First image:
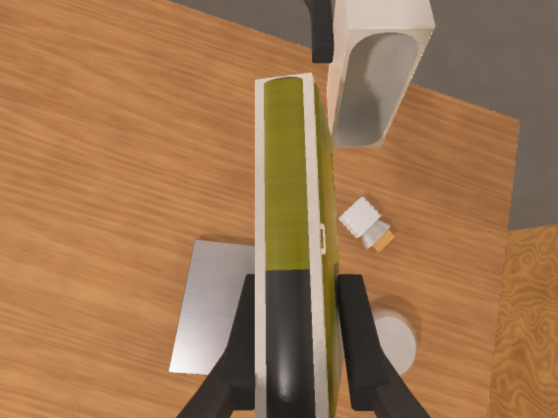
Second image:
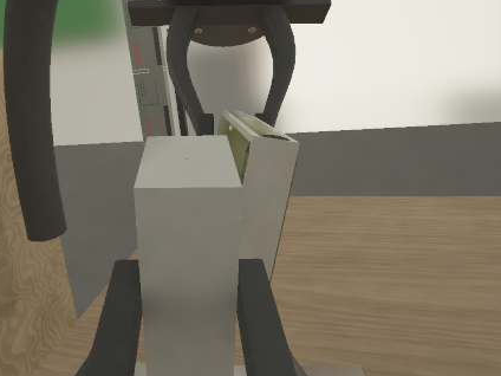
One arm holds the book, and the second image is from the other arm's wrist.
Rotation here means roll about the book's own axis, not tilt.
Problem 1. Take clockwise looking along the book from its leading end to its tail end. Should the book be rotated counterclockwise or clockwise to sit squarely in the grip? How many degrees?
Counterclockwise, 10°
